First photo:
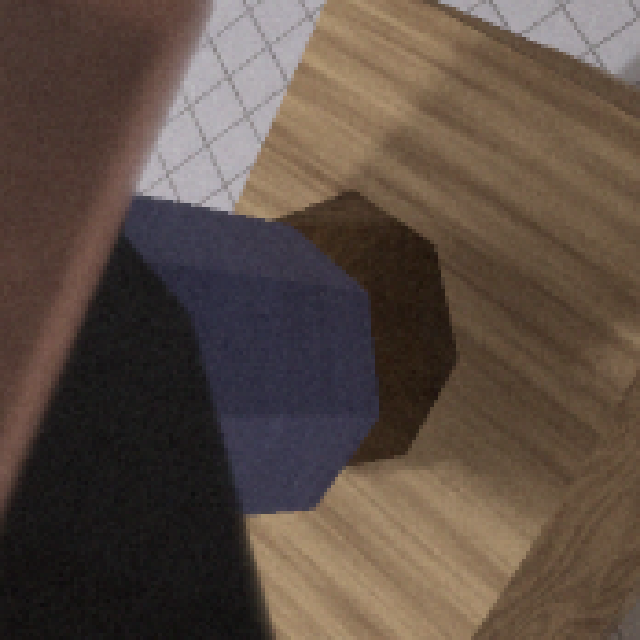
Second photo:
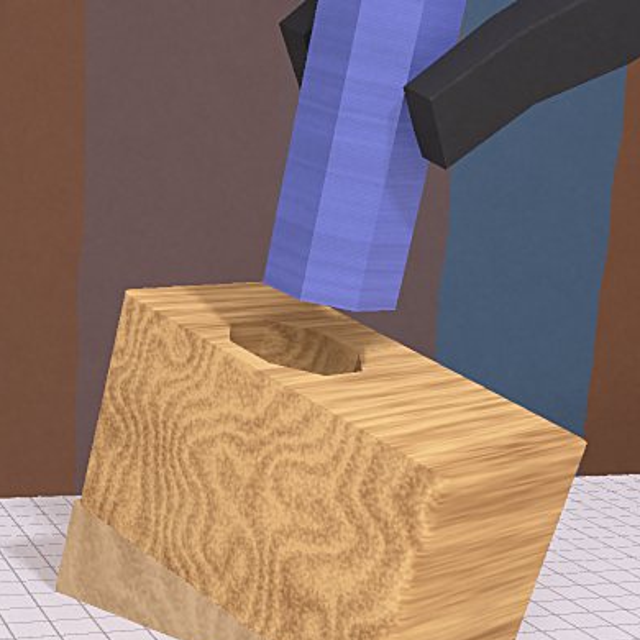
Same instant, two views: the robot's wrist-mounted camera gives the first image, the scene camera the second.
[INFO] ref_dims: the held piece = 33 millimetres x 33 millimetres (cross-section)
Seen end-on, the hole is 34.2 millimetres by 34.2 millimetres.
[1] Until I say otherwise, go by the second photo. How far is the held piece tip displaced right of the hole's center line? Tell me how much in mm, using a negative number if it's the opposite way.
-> 4.5
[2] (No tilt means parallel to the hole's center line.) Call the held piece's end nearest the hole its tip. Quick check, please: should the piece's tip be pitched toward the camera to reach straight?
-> No
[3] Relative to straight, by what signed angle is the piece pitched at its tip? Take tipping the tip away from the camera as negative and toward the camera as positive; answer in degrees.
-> +2°
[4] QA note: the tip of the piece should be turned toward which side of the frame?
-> Left
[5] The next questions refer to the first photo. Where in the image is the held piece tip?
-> [256, 372]
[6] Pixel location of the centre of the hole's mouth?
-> [336, 333]
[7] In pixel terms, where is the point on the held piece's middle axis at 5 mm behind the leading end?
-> [230, 371]
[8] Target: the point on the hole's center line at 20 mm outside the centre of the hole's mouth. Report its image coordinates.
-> [236, 334]
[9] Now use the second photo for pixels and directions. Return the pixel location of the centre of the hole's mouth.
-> [295, 346]
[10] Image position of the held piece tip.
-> [329, 290]
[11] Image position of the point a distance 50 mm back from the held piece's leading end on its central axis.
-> [373, 86]
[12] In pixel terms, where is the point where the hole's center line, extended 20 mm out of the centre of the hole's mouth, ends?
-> [315, 272]
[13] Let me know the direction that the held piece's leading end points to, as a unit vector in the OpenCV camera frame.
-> [-0.18, 0.91, 0.36]
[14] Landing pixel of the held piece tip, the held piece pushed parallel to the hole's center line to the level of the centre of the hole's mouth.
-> [312, 351]
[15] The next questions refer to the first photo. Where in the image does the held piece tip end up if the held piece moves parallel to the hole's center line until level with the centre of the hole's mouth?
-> [338, 368]
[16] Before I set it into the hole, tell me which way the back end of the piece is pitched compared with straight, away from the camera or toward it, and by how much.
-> Toward the camera by 2°
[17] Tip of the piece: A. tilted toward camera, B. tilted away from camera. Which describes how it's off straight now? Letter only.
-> B
